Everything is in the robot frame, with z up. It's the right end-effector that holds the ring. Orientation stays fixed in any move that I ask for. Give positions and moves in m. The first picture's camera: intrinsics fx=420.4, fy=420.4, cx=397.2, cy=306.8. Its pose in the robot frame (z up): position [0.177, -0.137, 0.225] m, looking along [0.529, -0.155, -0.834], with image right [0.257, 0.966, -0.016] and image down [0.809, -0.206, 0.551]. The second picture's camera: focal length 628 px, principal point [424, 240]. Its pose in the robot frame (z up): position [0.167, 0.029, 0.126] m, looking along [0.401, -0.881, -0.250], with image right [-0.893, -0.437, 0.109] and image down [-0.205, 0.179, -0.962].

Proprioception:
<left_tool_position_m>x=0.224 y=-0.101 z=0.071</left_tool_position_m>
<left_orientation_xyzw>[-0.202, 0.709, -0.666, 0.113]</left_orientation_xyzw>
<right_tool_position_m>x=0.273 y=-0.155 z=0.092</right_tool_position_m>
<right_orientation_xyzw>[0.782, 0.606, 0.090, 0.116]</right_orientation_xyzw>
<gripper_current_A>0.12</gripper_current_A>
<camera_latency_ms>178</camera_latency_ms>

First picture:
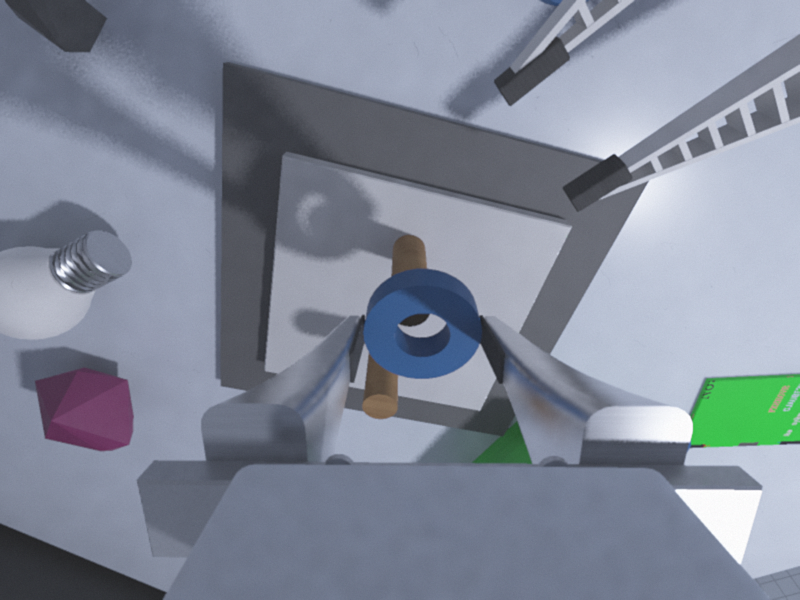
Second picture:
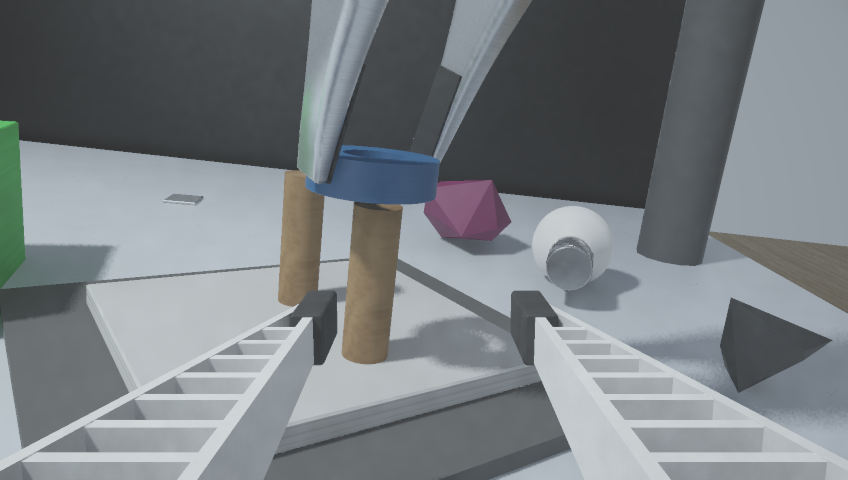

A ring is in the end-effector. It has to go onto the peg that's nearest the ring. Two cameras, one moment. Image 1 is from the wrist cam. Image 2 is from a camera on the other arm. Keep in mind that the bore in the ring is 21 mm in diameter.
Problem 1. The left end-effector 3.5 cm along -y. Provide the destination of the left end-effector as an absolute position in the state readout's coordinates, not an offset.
x=0.224 y=-0.136 z=0.071
